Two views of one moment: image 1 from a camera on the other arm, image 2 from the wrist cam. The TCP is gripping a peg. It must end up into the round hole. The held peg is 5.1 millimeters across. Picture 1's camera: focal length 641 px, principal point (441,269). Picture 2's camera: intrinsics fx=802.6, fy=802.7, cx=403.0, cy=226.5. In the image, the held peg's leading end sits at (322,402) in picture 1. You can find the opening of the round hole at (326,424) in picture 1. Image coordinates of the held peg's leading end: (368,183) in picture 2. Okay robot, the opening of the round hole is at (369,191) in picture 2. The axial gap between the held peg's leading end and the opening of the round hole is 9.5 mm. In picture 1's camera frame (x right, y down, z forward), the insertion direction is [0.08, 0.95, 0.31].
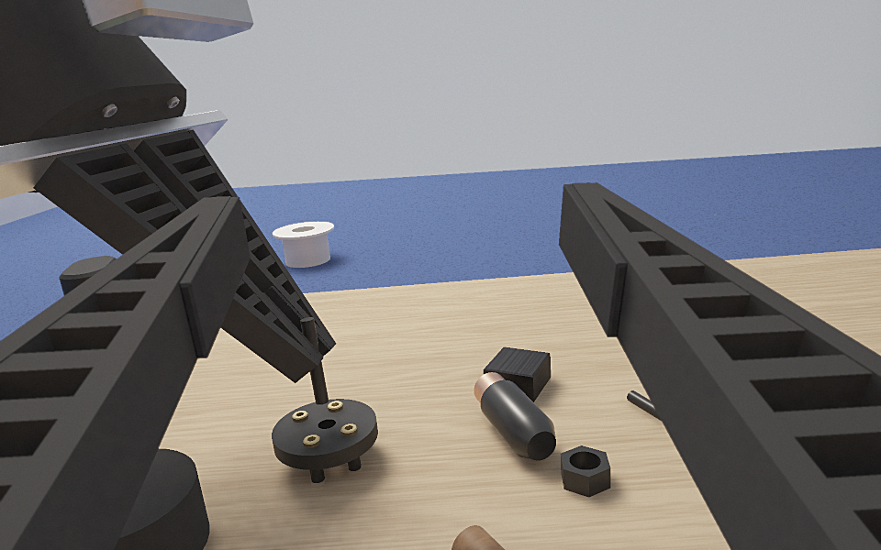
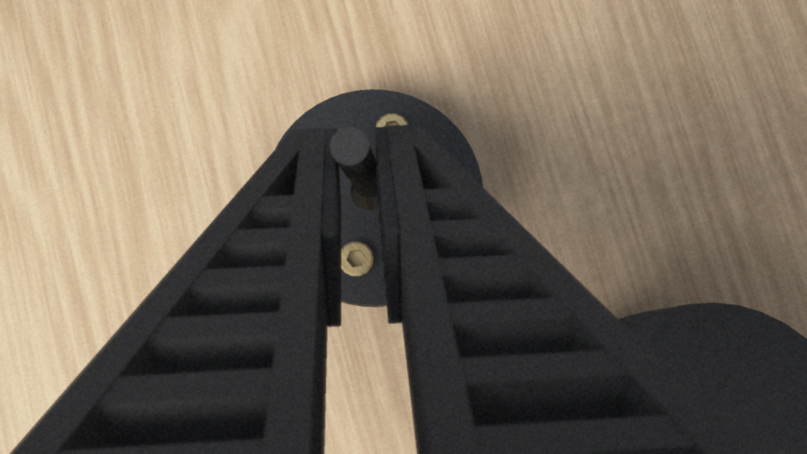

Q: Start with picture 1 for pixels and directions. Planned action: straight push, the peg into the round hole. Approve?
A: Not yet. Tilt the peg's back end 6 deg closer to the camera, pivoting on its leading end. Then slide it straight in.
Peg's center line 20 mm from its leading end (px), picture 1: (313,352)
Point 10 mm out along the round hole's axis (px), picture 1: (323,401)
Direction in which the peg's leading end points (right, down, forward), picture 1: [0.13, 0.97, 0.21]
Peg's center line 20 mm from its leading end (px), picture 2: (358,163)
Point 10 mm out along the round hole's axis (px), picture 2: (369,179)
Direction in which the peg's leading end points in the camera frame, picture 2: [0.03, 0.09, 1.00]
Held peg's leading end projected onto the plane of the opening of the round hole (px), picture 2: (368,194)
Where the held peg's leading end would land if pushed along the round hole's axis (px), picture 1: (325,423)

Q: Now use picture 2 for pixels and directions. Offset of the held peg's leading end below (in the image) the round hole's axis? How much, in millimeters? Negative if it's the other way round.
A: +1

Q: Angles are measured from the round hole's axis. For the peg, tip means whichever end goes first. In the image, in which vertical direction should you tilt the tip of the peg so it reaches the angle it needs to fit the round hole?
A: Down
